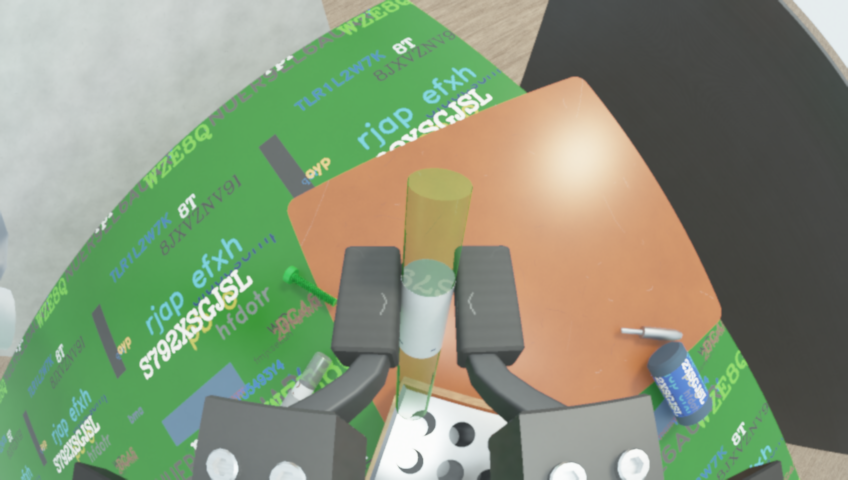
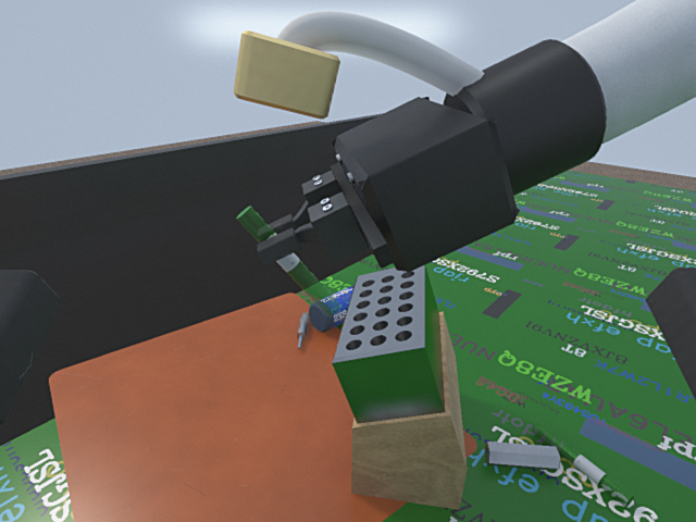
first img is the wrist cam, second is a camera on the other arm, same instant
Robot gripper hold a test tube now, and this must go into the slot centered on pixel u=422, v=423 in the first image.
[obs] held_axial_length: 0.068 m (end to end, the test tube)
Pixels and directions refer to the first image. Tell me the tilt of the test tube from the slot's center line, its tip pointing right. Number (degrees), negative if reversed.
0

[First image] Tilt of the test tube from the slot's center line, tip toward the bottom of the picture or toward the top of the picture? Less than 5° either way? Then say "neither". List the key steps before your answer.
Tip at (411, 411)
50 mm back along its center line: (428, 280)
If it were straight, that would be at (432, 380)
The difference has a component of 105.7 px toward the top of the picture
At about 6.43 px/mm, that's 105.7 / 6.43 = 16.4 mm
Its tail end leans asin(16.4 / 50) = 19° that way, so its tip points toward the bottom of the picture
=> Down

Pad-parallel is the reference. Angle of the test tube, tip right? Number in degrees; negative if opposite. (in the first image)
-5

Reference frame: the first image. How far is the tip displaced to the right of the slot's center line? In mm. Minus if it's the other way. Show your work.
Tip at (411, 411), slot at (422, 423)
Gap along the axis ≈ 24.6 mm
Pushed straight in, it lands at (406, 417)
Its miss has a component of 16.0 px left
Scale that way ≈ 3.02 px/mm
Offset = 16.0 / 3.02 = 5.3 mm
=> -5.3

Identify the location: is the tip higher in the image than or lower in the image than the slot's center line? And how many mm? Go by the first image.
2.0 mm higher

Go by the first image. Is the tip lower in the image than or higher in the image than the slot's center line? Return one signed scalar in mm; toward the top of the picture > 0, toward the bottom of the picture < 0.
2.0
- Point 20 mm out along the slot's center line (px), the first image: (429, 419)
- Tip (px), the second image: (336, 312)
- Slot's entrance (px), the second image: (353, 344)
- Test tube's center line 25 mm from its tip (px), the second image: (304, 278)
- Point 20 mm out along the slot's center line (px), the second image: (341, 314)
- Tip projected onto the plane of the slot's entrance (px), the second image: (351, 351)
